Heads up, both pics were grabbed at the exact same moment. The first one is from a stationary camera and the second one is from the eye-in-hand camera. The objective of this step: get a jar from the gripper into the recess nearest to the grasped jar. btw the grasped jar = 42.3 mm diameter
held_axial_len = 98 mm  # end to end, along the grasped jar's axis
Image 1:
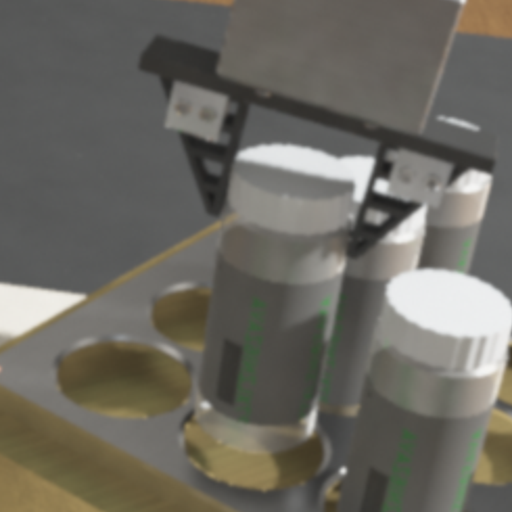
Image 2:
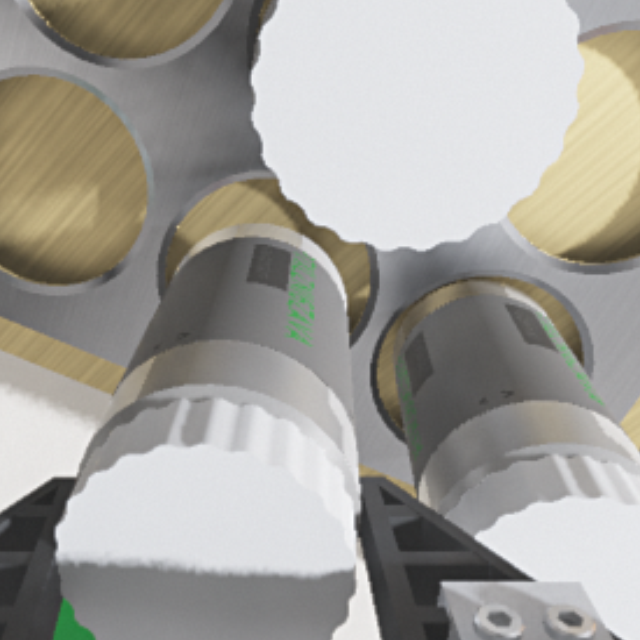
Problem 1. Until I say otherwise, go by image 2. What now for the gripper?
It's lined up and straight, so slide it straight in.
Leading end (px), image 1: (253, 420)
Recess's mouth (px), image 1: (254, 440)
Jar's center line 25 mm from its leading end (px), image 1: (263, 361)
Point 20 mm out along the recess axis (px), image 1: (262, 394)
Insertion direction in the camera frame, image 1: [-0.13, 0.86, 0.49]
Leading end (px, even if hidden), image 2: (257, 307)
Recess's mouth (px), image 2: (266, 282)
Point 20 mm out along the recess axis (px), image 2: (260, 312)
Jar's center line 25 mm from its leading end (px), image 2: (248, 349)
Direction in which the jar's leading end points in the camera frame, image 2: [0.10, -0.44, 0.89]
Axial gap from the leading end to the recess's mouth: 10.3 mm
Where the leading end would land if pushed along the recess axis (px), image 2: (260, 292)
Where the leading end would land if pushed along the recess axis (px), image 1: (249, 443)
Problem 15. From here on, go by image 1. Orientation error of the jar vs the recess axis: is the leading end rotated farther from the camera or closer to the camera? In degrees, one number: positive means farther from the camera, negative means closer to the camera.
0
